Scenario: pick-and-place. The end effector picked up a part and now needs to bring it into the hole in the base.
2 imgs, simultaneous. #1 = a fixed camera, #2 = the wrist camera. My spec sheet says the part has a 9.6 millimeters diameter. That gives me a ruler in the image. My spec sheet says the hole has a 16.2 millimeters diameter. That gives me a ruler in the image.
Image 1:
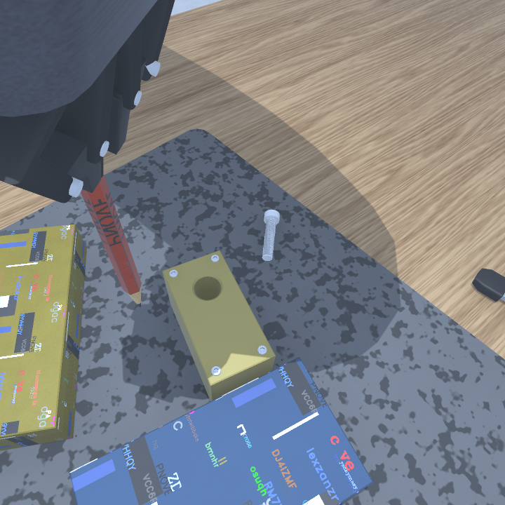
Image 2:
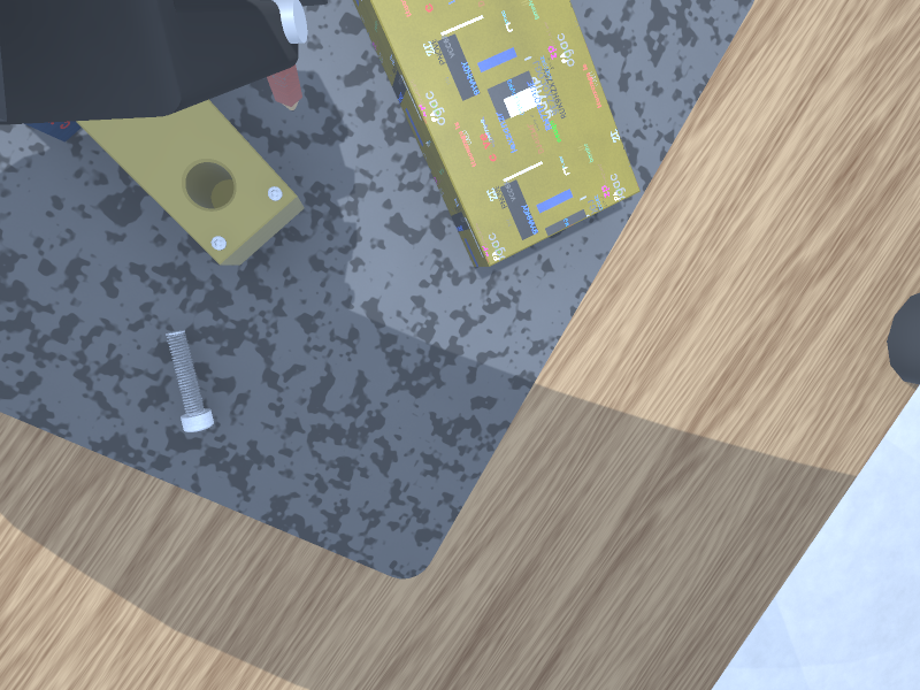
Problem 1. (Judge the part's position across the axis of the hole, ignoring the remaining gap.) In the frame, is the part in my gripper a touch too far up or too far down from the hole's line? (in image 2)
up
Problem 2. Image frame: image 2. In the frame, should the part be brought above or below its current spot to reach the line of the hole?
Below
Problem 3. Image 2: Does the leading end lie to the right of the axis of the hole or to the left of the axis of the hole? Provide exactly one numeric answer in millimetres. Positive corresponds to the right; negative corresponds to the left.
+30
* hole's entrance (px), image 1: (207, 287)
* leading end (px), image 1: (140, 306)
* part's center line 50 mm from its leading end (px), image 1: (120, 255)
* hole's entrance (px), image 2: (209, 185)
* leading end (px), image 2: (292, 110)
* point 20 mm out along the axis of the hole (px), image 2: (194, 176)
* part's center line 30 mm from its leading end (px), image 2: (284, 82)
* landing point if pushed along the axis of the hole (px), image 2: (294, 114)
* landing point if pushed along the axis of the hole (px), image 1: (142, 311)
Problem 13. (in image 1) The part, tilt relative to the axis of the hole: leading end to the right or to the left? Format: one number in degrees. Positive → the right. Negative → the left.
0
